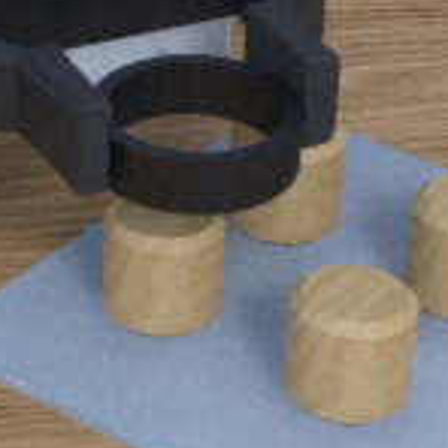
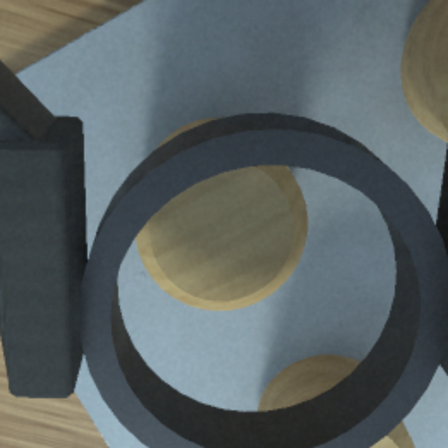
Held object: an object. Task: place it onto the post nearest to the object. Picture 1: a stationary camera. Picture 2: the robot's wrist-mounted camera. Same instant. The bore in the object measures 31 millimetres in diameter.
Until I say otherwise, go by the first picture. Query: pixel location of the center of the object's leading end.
[192, 158]
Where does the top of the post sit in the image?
[165, 211]
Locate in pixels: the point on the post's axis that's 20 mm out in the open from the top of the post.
[170, 117]
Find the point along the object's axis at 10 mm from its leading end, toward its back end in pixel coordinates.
[195, 110]
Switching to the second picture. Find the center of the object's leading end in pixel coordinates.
[256, 287]
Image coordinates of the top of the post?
[221, 233]
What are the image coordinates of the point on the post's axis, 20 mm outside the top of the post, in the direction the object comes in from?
[230, 284]
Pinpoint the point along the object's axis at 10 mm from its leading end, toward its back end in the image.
[264, 319]
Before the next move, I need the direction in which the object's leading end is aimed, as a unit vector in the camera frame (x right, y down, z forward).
[0.00, -0.45, 0.89]
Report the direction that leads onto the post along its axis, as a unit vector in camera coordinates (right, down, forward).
[0.00, -0.45, 0.89]
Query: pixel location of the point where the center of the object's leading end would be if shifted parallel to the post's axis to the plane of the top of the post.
[248, 256]
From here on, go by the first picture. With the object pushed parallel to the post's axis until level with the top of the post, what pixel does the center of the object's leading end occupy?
[189, 215]
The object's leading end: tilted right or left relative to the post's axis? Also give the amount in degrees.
0 deg
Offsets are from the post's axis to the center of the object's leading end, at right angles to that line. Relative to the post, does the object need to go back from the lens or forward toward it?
Back from the lens, 1 mm.
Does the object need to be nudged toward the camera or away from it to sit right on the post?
Away from it
